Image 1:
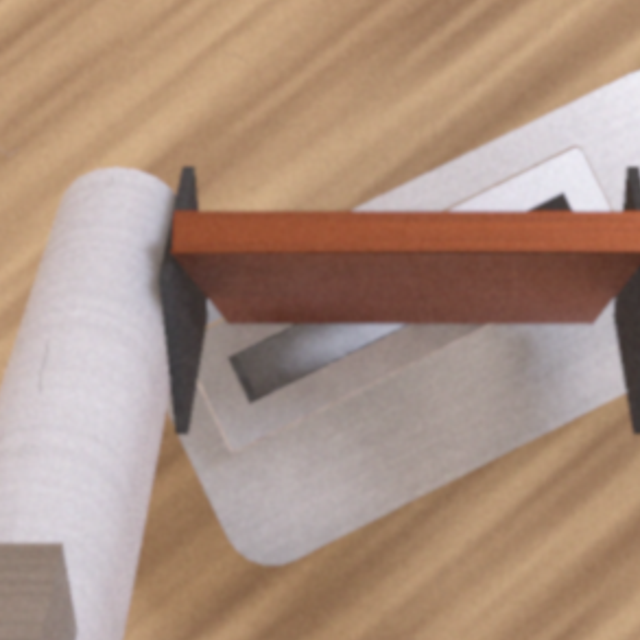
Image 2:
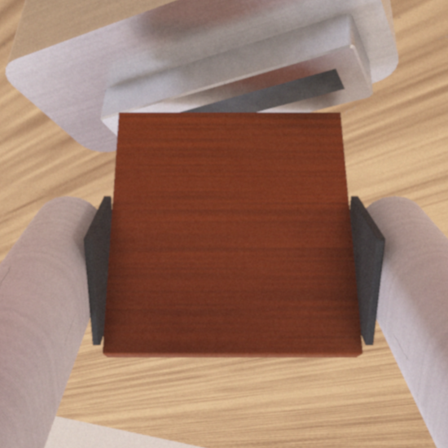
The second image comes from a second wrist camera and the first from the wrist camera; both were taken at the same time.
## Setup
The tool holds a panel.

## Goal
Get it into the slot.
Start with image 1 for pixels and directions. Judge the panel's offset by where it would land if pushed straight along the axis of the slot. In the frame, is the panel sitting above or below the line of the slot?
Below
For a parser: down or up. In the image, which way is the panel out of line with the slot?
down
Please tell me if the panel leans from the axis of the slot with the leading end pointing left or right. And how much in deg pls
Right, 3 degrees
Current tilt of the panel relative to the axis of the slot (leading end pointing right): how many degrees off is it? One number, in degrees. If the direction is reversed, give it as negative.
3
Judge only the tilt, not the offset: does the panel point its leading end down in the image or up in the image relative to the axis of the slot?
Down
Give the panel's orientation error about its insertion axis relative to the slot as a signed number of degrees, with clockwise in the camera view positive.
26°
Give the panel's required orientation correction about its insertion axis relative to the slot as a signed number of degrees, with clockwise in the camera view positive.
-26°
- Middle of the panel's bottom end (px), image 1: (410, 307)
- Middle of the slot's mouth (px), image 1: (408, 296)
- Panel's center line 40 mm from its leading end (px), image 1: (410, 245)
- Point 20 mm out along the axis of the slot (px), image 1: (416, 292)
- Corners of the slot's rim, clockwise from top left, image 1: (227, 357), (563, 191), (586, 237), (249, 404)
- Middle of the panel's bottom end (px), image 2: (229, 116)
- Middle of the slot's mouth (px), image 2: (230, 108)
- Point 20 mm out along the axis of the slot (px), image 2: (227, 192)
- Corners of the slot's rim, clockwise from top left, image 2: (128, 126), (335, 68), (344, 88), (143, 142)
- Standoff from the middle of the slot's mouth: 3.2 mm
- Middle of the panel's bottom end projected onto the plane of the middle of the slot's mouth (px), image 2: (229, 104)
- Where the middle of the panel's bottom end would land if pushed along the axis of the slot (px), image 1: (409, 308)
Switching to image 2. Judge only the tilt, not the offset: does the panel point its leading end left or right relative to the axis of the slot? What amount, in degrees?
Left, 3 degrees
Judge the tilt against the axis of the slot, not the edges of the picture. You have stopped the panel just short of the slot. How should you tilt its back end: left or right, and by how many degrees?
Left, 3°
